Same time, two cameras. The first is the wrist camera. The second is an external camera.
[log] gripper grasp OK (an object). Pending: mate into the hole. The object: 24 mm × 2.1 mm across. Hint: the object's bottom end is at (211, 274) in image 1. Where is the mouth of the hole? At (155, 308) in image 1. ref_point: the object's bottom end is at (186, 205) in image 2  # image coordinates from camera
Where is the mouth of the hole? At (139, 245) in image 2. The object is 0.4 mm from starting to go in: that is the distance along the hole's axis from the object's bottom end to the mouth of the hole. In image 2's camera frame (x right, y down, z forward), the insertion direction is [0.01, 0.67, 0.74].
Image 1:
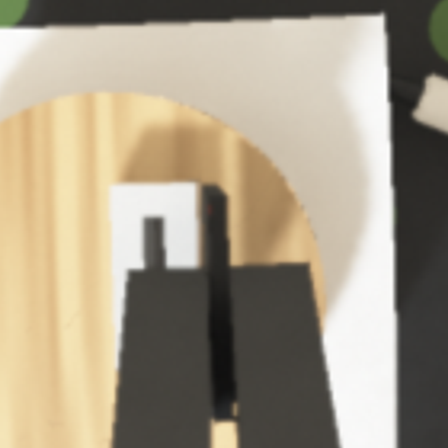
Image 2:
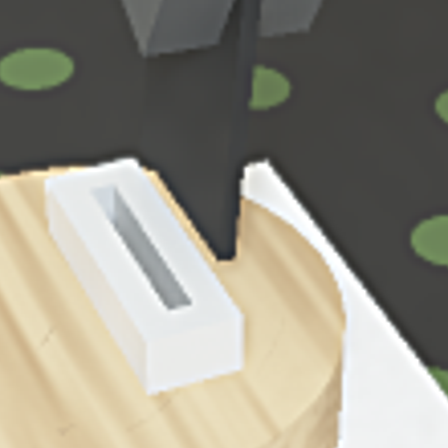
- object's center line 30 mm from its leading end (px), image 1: (220, 308)
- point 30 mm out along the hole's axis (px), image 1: (121, 354)
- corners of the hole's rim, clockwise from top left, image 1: (141, 216), (164, 215), (170, 398), (147, 398)
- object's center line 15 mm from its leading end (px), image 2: (195, 87)
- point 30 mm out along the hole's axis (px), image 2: (129, 1)
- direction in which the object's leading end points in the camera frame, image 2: [-0.08, 0.71, 0.70]
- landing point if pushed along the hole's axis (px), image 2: (186, 208)
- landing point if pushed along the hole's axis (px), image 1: (212, 274)

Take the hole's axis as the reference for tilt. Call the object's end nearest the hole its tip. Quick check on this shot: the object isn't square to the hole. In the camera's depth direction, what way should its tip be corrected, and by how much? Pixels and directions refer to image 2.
Away from the camera, 3°

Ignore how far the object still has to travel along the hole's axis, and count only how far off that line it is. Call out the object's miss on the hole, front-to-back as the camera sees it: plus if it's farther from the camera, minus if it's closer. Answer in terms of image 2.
+6.9 mm

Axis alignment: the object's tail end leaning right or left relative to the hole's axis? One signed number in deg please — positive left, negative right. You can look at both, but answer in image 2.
-5

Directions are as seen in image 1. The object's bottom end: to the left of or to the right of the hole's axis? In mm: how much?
right, 7.4 mm

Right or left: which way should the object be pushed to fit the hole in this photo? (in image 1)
It should be pushed to the left.
